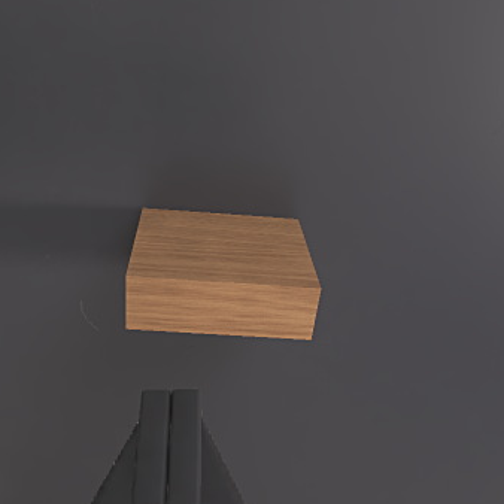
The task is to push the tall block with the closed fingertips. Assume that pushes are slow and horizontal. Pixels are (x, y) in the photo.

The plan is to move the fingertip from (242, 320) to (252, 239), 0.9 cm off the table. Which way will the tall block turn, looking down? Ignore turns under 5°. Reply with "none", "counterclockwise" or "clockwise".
counterclockwise
